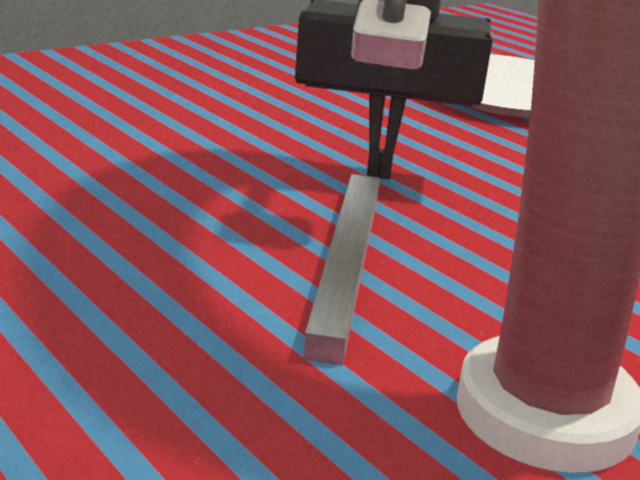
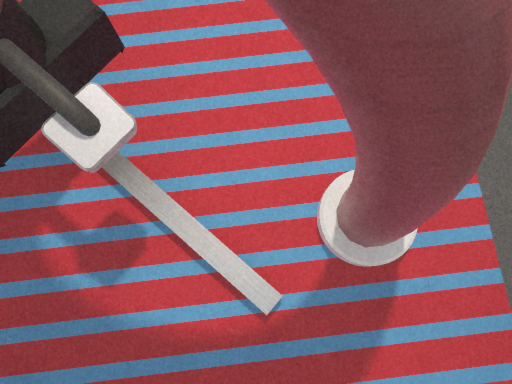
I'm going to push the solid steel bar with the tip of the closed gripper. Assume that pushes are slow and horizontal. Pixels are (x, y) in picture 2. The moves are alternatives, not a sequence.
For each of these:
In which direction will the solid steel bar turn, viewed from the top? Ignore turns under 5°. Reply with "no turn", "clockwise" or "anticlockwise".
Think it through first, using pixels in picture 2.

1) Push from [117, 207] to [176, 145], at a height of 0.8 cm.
Center of mass: [181, 222]
Looking along the push, its line passes 5.6 cm left of the center of mass.
Pushing on the left turns it clockwise.
Answer: clockwise

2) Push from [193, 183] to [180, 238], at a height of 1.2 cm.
Center of mass: [181, 222]
Looking along the push, its line passes 0.3 cm left of the center of mass.
That leaves almost no lever to turn it.
Answer: no turn

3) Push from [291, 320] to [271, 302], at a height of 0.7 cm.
Center of mass: [181, 222]
The line of the push goes through the center of mass.
That leaves almost no lever to turn it.
Answer: no turn
